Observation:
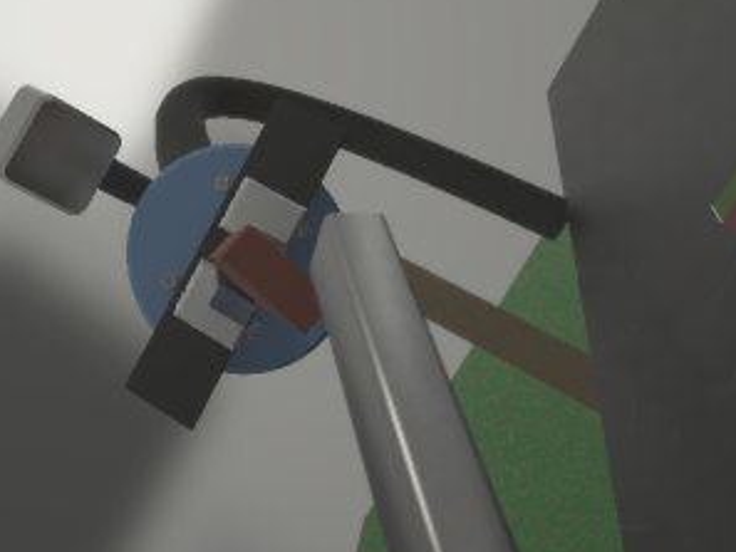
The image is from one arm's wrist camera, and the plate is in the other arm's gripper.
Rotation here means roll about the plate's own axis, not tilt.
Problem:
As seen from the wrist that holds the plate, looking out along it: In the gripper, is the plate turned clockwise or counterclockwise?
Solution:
Counterclockwise

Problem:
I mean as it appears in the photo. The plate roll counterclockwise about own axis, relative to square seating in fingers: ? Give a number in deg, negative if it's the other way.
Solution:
-13

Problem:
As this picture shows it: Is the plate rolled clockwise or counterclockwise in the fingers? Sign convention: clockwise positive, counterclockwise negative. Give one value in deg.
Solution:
13

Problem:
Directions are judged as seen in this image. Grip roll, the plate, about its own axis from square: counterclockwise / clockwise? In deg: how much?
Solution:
Clockwise, 13°
